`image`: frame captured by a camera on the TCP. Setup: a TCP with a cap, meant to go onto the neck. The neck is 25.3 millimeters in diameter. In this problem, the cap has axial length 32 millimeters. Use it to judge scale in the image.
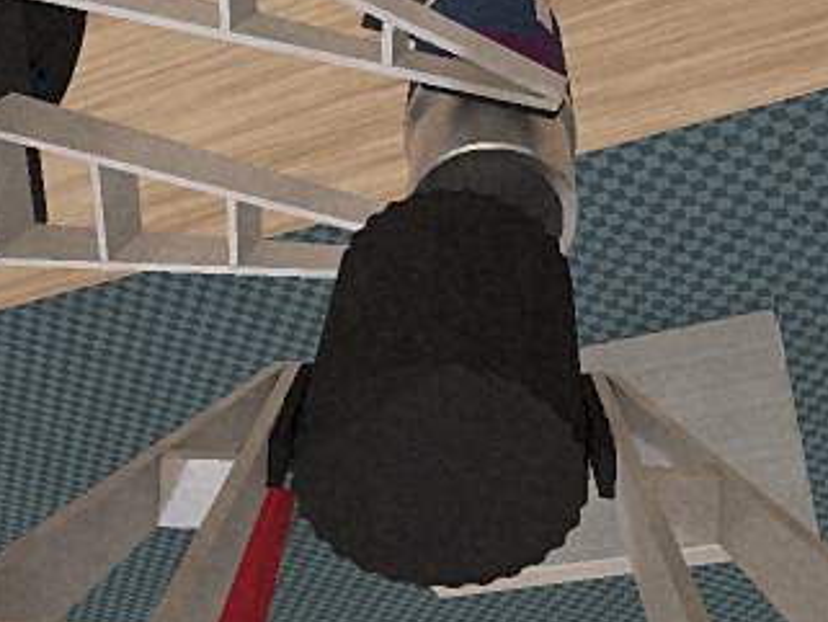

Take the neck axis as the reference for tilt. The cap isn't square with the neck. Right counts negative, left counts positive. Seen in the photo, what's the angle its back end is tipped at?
2°
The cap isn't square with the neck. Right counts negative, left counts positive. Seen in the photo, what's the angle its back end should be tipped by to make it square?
-2°
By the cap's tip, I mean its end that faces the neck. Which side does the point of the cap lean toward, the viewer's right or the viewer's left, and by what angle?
The viewer's right, 2°
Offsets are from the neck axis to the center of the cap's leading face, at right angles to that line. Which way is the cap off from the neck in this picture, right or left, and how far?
Left, 5 mm
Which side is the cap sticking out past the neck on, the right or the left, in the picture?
left
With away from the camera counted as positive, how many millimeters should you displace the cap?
-3 mm
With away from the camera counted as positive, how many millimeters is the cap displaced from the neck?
3 mm
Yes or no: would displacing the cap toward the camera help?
Yes
